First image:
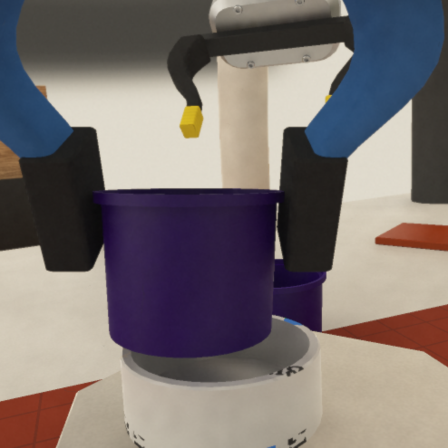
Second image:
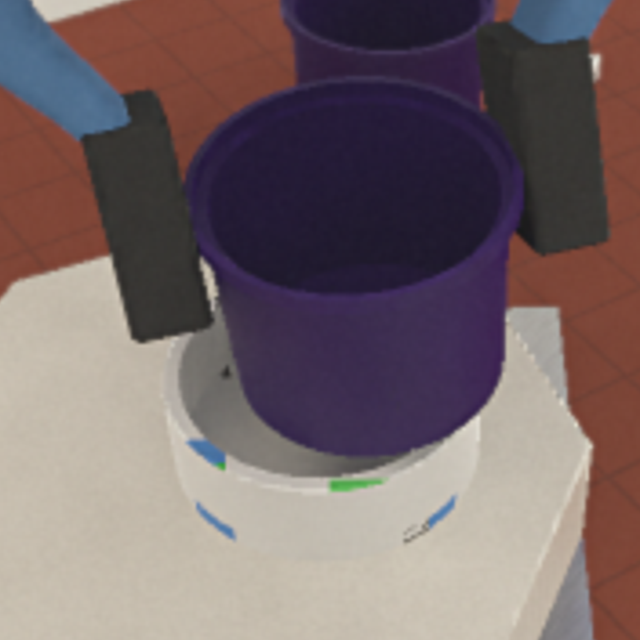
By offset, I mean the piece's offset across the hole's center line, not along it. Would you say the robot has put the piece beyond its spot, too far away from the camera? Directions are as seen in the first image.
Yes
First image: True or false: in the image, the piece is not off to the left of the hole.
False
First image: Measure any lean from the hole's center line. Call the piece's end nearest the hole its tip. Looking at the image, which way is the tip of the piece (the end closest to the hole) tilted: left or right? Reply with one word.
left
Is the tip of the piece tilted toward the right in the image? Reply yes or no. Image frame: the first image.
no
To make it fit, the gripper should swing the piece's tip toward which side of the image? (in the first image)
Right
